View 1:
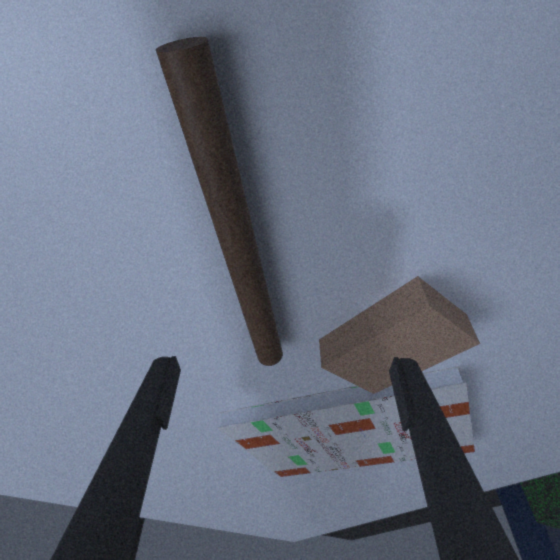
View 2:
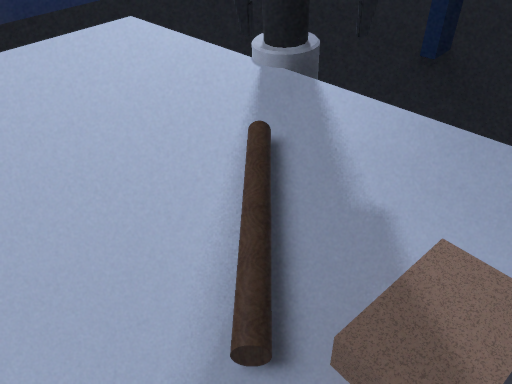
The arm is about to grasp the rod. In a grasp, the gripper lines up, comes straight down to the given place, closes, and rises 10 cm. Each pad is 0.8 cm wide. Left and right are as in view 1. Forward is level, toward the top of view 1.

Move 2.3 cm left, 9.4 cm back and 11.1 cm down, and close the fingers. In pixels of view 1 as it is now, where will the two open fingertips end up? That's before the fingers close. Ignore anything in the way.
[205, 298] and [296, 299]

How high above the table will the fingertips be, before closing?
0.7 cm

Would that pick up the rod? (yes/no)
yes

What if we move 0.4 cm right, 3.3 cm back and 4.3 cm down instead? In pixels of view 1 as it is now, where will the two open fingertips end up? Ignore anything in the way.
[221, 320] and [363, 321]

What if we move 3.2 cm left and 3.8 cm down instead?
[117, 274] and [286, 274]

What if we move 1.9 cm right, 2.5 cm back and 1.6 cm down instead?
[250, 362] and [418, 363]

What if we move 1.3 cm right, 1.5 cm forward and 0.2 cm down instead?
[218, 328] and [450, 329]

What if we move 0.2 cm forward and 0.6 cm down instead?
[181, 341] and [388, 341]

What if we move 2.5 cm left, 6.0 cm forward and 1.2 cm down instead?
[18, 156] and [320, 155]

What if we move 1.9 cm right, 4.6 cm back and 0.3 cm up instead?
[248, 435] and [415, 436]
